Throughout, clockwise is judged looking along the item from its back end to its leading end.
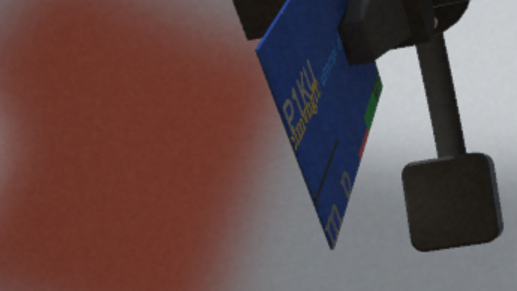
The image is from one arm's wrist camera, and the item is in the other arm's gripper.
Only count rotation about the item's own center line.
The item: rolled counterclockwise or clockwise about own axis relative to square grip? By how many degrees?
0.0°
